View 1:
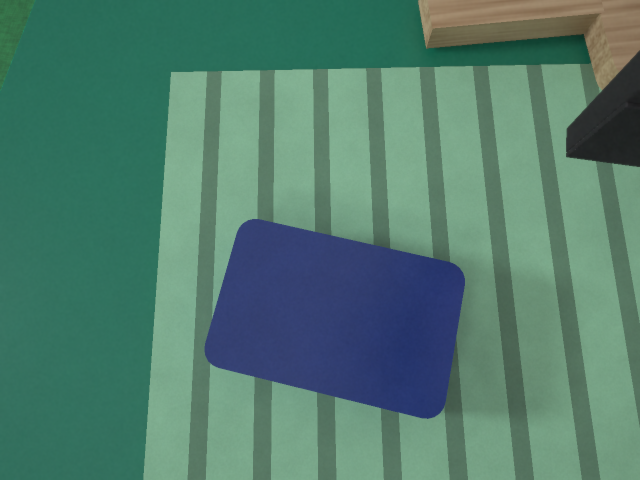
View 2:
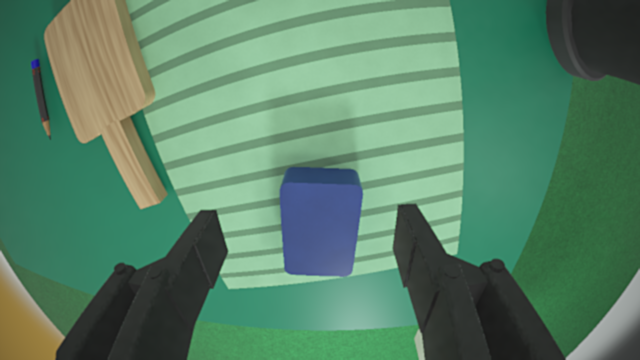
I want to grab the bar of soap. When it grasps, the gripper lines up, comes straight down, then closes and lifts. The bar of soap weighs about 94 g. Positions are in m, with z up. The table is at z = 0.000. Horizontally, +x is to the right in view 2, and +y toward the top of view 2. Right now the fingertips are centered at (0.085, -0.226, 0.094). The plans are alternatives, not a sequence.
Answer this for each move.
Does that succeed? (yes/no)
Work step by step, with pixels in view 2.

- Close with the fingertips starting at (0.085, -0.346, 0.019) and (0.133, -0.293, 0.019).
Open fingertips: (316, 286) and (377, 241)
Their height above the table: 0.019 m
Way in: clear.
The fingers overlap it by 0.006 m from their tips.
They meet a corner or a slope.
That's too steep for friction to hold.
Answer: no

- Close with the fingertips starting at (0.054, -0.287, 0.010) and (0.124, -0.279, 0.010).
Open fingertips: (275, 227) and (366, 219)
Their height above the table: 0.010 m
Way in: clear.
The fingers overlap it by 0.015 m from their tips.
Width at the pads: 0.058 m
Once gripped, the pads press on it about 10° from head-on.
Weight: about 94 g
Center of mass: (320, 225), 0.000 m horizontally from the middle of where it's gripped
The pads can hold that.
Answer: yes

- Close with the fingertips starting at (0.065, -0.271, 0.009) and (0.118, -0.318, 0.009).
Open fingertips: (288, 209) and (354, 256)
Their height above the table: 0.009 m
Way in: a finger hits the bar of soap at (294, 211).
Answer: no

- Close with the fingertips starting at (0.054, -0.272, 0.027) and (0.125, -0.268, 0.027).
Open fingertips: (269, 224) and (371, 221)
Their height above the table: 0.027 m
Way in: clear.
Between the pads: nothing. They close 0.002 m short of it.
Answer: no

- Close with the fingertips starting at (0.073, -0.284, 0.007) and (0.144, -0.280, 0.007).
Open fingertips: (299, 222) and (389, 218)
Their height above the table: 0.007 m
Way in: a finger hits the bar of soap at (295, 224).
Answer: no

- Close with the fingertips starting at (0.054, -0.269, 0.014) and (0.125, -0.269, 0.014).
Open fingertips: (272, 210) and (368, 212)
Their height above the table: 0.014 m
Way in: clear.
The fingers overlap it by 0.011 m from their tips.
Width at the pads: 0.055 m
Once gripped, the pads press on it head-on.
Weight: about 94 g
Center of mass: (320, 225), 0.014 m horizontally from the middle of where it's gripped
The pads can hold that.
Answer: yes
